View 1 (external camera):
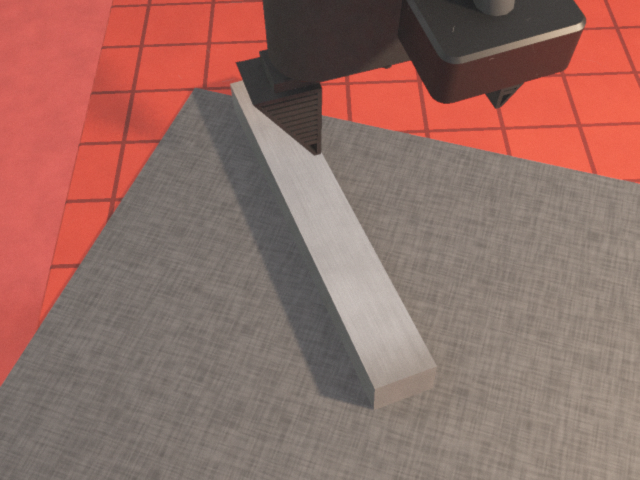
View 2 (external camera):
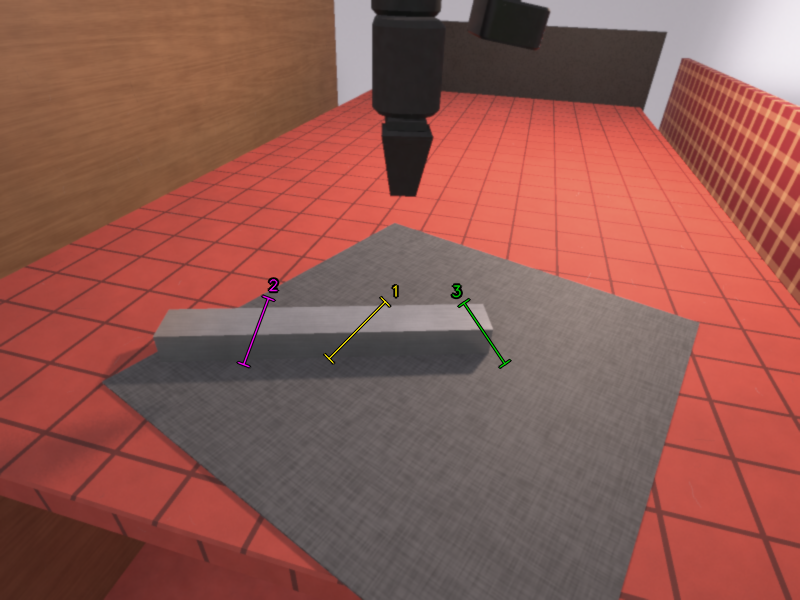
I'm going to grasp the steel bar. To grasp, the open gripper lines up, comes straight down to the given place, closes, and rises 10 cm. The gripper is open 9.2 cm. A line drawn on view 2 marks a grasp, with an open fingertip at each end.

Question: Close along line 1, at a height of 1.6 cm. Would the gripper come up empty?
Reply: Yes.
